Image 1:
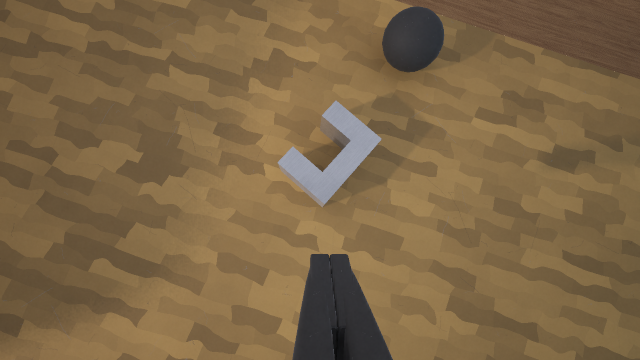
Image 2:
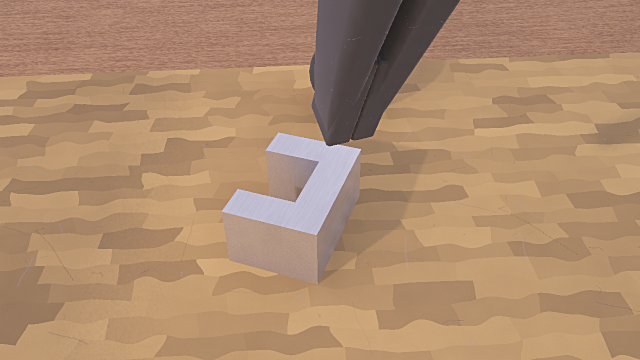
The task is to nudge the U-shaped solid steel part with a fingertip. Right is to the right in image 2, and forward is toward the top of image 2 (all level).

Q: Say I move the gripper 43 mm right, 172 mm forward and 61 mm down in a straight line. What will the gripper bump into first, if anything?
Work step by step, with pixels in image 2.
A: Path of the gripper's tip: [342, 120] to [402, 45]
Height above the table: 122 mm to 61 mm
Nothing is in the way.
Answer: Nothing
